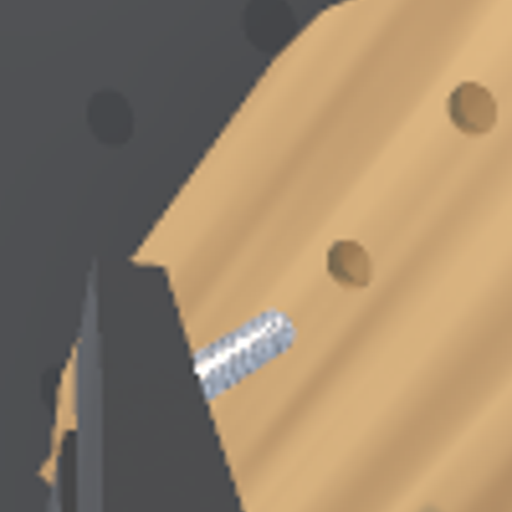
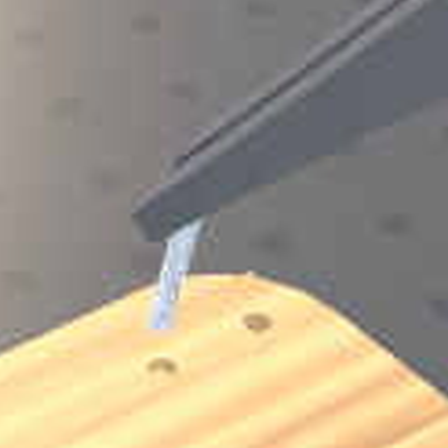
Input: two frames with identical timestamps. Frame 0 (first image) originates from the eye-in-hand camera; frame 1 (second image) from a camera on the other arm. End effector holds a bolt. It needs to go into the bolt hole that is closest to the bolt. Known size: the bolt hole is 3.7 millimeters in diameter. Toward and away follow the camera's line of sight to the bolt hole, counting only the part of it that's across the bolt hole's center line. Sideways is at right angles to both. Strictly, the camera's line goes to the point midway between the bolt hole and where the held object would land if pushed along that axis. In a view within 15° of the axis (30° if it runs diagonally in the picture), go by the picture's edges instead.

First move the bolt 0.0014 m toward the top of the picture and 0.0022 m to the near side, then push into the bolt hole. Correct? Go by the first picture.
No. Swing the bolt's back end 6° to the far side, pivoting on its tip. Then make that move, and guide it straight in.
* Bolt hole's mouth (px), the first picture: [349, 264]
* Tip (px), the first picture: [276, 330]
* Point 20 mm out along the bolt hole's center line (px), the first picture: [195, 350]
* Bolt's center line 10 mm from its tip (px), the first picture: [209, 372]
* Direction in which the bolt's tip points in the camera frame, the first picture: [0.52, -0.08, 0.85]
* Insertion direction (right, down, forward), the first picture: [0.60, -0.12, 0.79]
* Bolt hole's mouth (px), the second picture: [162, 368]
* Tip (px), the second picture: [158, 326]
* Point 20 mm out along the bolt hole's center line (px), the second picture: [182, 240]
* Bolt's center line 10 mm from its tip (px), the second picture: [177, 261]
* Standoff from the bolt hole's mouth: 0.0085 m
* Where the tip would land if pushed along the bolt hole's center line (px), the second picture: [150, 378]
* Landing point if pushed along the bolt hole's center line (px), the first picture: [337, 295]
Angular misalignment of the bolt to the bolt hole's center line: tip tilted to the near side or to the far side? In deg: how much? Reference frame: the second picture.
2° to the near side
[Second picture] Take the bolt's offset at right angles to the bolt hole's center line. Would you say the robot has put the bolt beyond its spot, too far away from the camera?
No
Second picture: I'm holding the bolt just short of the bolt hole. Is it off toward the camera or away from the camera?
It's off toward the camera.
